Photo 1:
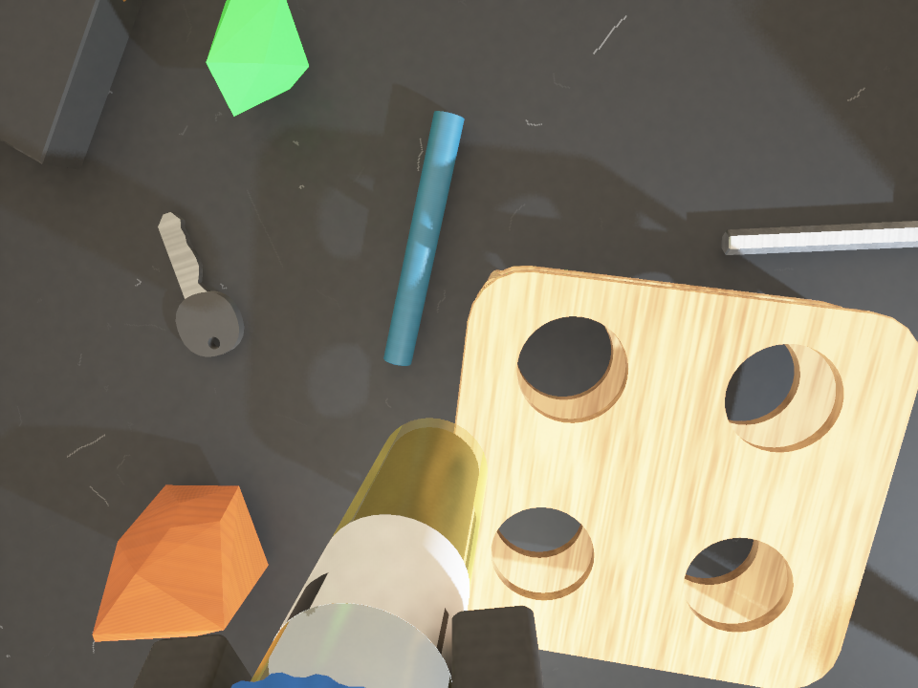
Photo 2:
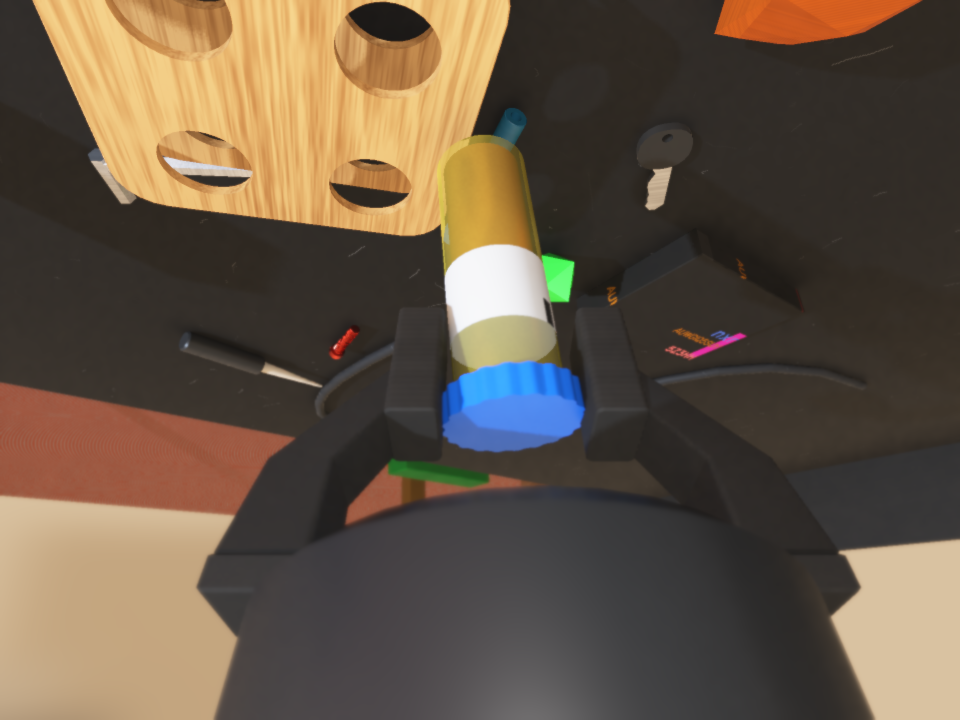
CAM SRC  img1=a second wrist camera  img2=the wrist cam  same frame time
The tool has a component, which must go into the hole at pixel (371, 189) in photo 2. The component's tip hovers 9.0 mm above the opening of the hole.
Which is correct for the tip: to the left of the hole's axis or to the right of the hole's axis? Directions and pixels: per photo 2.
right

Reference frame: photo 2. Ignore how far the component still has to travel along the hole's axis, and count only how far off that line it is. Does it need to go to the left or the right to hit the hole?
left

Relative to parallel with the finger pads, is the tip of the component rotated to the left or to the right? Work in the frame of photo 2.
left

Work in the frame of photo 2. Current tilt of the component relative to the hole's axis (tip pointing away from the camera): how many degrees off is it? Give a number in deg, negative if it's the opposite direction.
+5

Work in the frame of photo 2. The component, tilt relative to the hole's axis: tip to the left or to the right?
left

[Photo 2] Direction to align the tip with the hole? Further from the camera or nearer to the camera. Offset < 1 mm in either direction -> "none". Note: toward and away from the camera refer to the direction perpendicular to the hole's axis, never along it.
further

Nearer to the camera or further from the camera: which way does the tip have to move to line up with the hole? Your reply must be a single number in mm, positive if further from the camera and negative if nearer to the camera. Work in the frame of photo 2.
+20.0
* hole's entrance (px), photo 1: (572, 370)
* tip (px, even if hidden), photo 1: (434, 466)
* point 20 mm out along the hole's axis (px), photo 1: (582, 393)
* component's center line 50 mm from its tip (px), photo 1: (377, 627)
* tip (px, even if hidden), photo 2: (480, 169)
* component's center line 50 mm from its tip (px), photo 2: (499, 311)
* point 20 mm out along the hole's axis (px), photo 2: (368, 239)
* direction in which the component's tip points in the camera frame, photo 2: [-0.09, -0.87, 0.49]
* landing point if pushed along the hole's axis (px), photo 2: (479, 146)
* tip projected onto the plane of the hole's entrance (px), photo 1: (438, 451)
